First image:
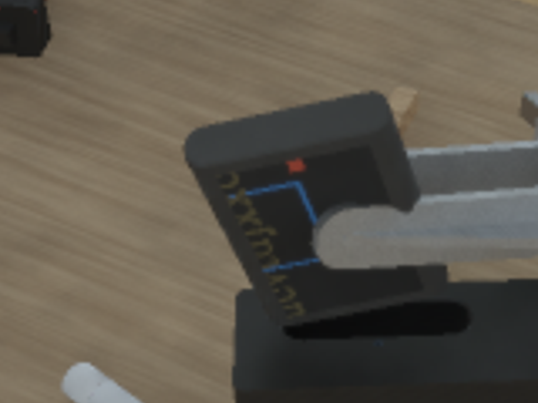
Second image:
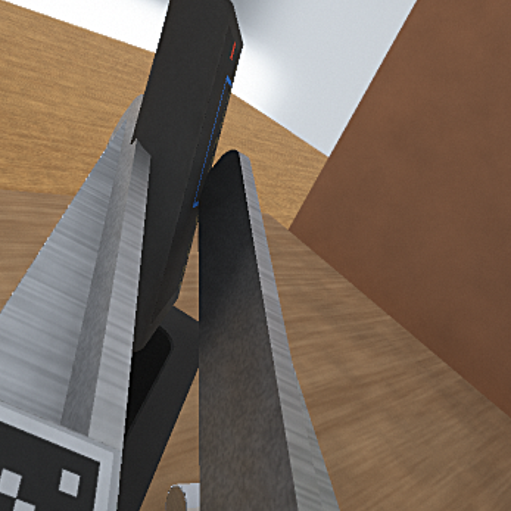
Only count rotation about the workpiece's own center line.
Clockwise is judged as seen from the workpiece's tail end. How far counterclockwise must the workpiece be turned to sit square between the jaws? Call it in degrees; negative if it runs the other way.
26.1

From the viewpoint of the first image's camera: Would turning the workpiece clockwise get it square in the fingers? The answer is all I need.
no

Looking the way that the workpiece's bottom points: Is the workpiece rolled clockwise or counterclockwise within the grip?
clockwise
